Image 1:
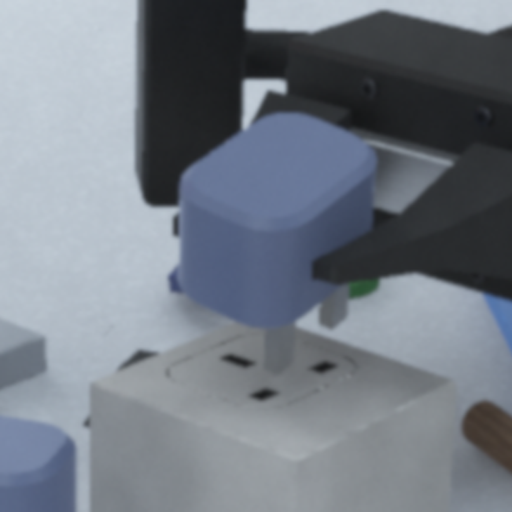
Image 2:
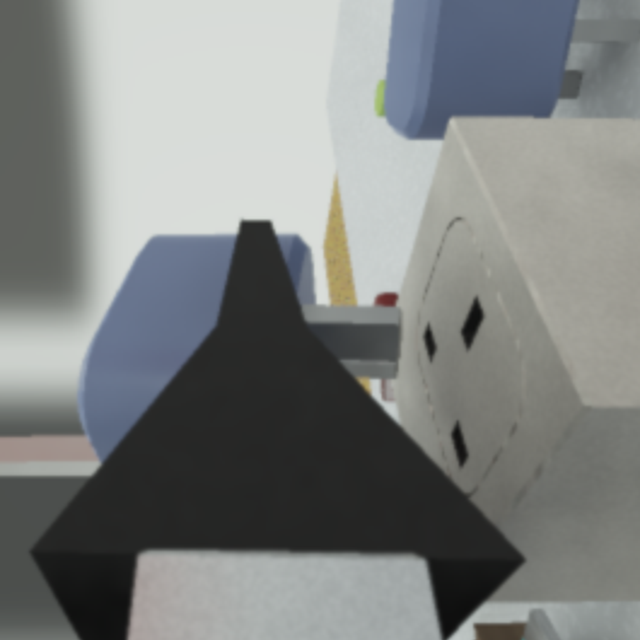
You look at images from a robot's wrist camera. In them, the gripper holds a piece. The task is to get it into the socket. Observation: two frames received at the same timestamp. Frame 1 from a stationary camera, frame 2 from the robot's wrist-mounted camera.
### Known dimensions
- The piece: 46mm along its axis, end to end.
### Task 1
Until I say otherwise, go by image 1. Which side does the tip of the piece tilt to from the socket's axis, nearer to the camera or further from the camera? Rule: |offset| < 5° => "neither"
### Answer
Further
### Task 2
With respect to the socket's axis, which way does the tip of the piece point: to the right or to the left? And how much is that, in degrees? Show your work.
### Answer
Tip at x=272, y=329
30 mm back along its center line: x=277, y=222
If it were straight, that would be at x=276, y=207
The difference has a component of 1.6 px to the right
At about 4.43 px/mm, that's 1.6 / 4.43 = 0.4 mm
Its back end leans asin(0.4 / 30) = 1° that way, so its tip points to the left
Answer: Left, 1°
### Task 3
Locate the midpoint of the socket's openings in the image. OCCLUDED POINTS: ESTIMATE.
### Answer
x=262, y=369
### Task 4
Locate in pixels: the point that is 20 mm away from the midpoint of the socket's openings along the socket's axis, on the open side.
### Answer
x=264, y=289
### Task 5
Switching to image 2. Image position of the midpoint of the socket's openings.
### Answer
x=458, y=355
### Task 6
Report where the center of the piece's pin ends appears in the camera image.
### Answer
x=399, y=368
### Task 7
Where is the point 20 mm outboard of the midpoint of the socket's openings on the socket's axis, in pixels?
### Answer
x=336, y=354
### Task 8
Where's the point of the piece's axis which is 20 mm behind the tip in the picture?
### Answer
x=278, y=362
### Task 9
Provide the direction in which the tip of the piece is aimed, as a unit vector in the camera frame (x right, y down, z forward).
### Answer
[0.97, 0.03, -0.22]
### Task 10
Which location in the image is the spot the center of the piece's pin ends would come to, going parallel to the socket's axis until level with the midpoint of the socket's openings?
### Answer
x=459, y=368
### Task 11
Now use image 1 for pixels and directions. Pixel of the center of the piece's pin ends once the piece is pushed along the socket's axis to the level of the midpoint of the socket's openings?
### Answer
x=271, y=368
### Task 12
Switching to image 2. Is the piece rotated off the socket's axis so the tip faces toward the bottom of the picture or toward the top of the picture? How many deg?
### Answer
Down, 2°
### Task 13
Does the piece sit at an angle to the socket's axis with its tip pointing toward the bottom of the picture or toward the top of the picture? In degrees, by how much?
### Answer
Down, 2°
